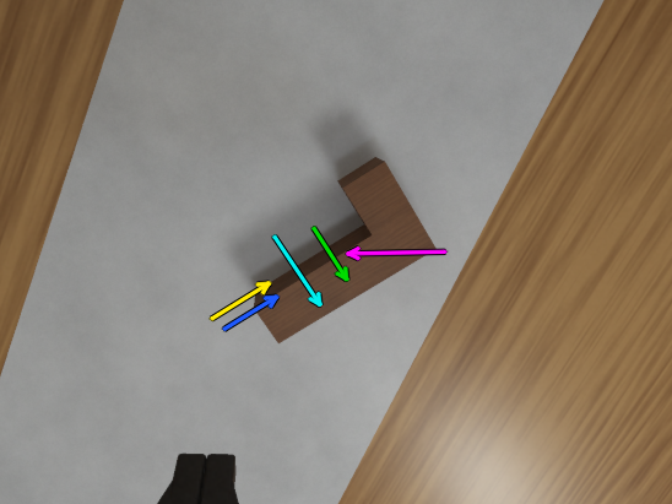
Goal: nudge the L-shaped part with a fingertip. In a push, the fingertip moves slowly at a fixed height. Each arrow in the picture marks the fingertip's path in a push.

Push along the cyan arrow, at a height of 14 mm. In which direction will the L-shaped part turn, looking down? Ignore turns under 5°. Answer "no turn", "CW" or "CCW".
CCW

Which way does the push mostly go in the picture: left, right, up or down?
down
